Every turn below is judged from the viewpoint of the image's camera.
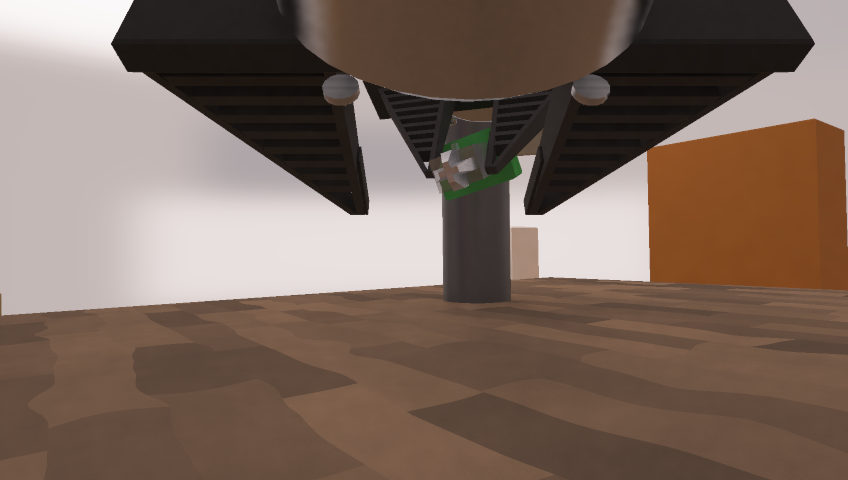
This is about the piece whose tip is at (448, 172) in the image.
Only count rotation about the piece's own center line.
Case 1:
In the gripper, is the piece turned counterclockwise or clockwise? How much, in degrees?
Counterclockwise, 15 degrees

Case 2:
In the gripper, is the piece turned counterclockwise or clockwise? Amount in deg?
Counterclockwise, 15 degrees
